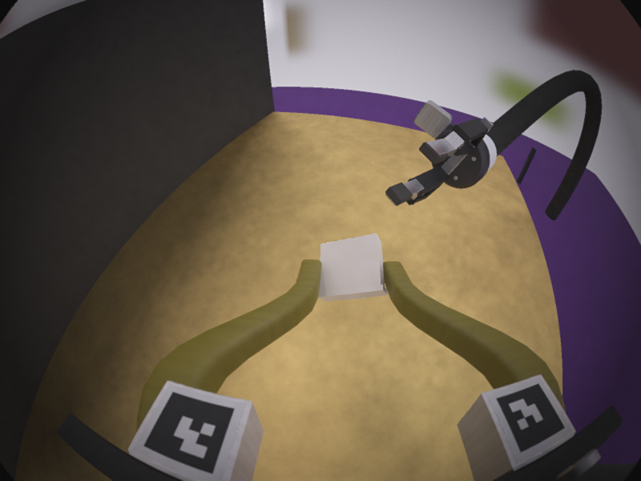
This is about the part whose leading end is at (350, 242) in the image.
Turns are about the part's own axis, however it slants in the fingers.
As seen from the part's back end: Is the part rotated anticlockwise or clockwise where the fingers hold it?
Anticlockwise
